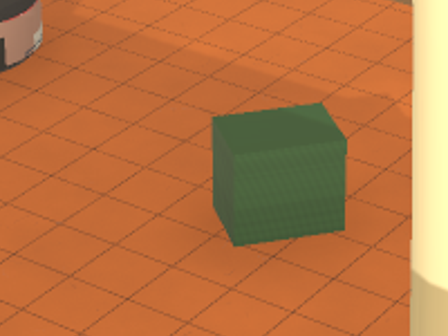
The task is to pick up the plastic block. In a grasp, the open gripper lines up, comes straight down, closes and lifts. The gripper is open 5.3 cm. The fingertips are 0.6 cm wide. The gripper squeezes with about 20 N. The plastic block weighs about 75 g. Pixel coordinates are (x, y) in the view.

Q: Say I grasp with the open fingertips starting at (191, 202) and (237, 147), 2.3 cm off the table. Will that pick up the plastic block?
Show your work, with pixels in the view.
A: Way in: clear.
The fingers overlap it by 2.2 cm from their tips.
They meet a corner or a slope.
That's too steep for friction to hold.
Answer: No
